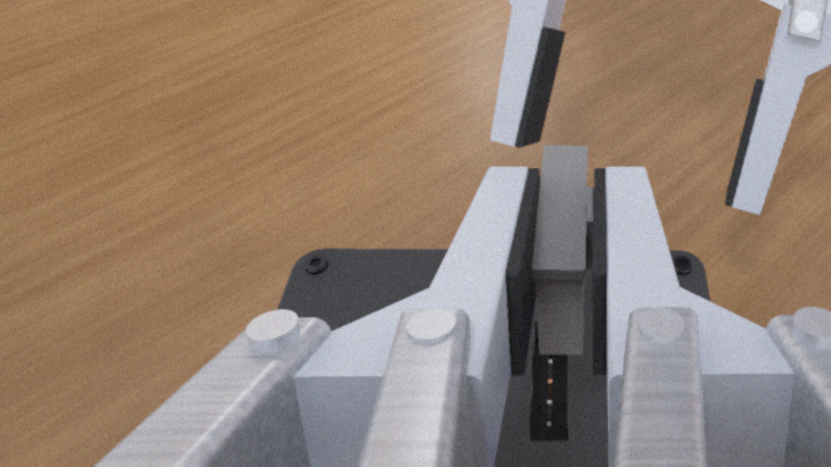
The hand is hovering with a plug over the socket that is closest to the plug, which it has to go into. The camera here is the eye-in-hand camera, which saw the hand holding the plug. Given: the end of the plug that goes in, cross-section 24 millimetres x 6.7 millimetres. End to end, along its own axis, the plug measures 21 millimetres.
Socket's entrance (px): (550, 377)
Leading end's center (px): (564, 291)
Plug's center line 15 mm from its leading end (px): (563, 230)
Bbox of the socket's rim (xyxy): [528, 321, 568, 441]
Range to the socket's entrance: 14.7 cm
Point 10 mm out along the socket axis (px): (550, 350)
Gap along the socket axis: 29.6 mm
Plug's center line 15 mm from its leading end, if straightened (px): (566, 234)
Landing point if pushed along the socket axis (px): (561, 379)
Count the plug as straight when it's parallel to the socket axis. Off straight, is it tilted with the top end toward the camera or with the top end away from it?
Top away
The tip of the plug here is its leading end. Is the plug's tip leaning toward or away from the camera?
It's leaning toward the camera.
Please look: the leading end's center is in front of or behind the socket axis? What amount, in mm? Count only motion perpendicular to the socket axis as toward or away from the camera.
In front, 0.4 mm
